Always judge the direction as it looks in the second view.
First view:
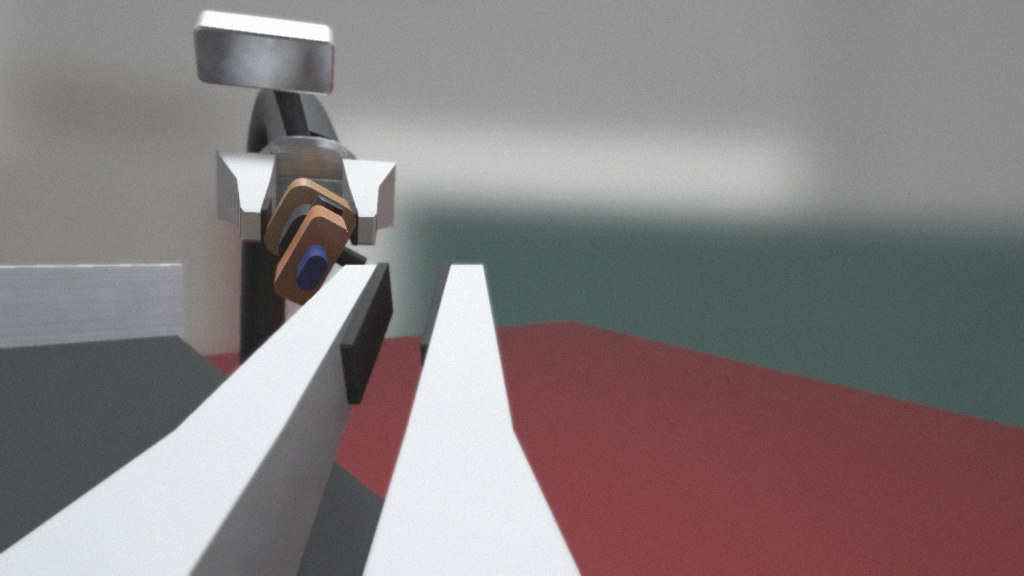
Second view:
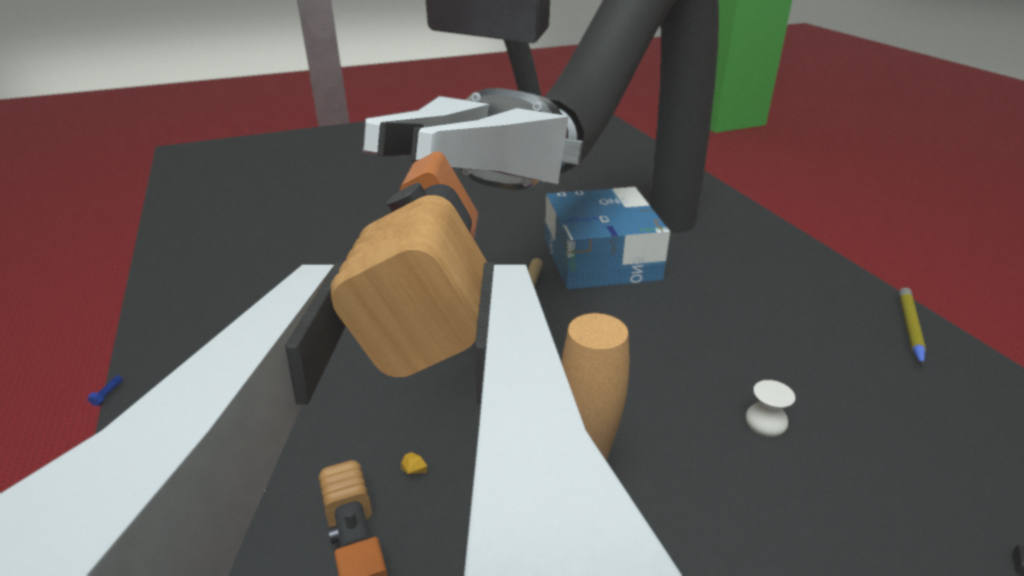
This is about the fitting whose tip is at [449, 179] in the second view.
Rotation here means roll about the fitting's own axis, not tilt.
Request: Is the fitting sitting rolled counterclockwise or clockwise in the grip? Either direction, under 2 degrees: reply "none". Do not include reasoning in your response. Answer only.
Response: Counterclockwise
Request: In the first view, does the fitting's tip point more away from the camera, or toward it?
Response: Toward
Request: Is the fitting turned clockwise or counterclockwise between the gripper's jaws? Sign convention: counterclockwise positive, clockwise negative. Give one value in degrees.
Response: 27.8
